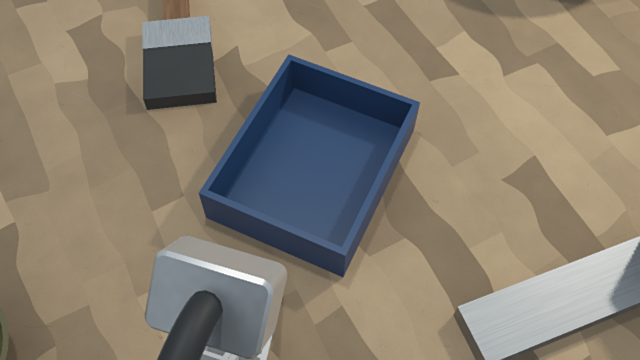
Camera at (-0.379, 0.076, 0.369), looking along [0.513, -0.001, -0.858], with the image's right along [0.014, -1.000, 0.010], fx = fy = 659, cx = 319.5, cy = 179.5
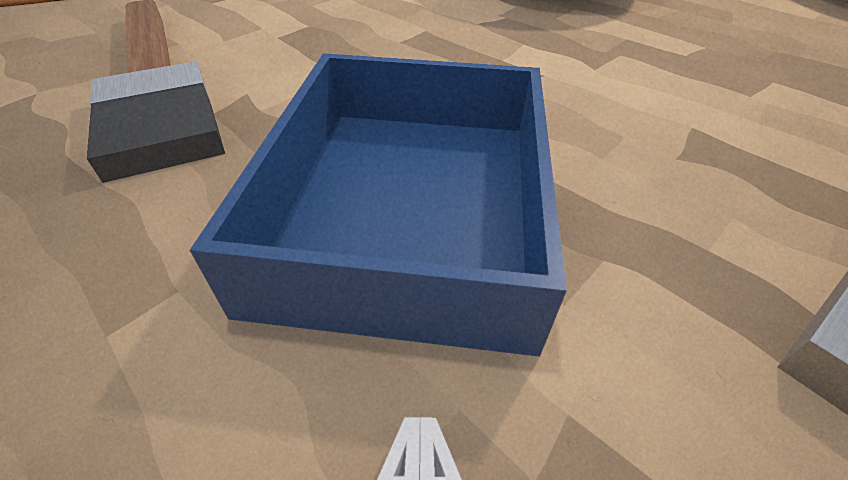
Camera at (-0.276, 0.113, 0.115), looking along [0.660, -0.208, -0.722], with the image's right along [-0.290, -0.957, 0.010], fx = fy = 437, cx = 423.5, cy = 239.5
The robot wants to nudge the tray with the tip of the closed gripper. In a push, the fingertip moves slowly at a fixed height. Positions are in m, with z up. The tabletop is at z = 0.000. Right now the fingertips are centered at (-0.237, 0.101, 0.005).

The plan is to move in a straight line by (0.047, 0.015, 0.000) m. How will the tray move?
It slides, and turns clockwise by about 10° (seen from above).
